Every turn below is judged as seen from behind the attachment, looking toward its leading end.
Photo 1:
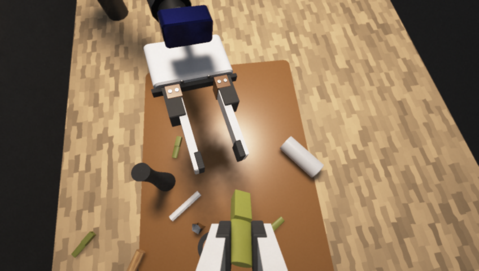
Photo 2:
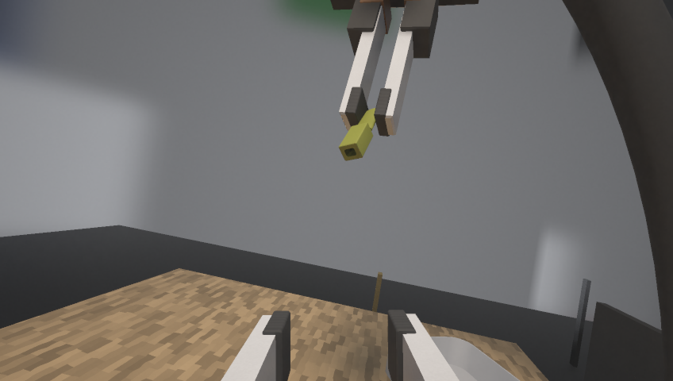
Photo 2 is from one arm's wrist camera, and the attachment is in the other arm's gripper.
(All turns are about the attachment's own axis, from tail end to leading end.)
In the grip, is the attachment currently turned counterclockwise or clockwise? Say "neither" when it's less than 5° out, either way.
clockwise
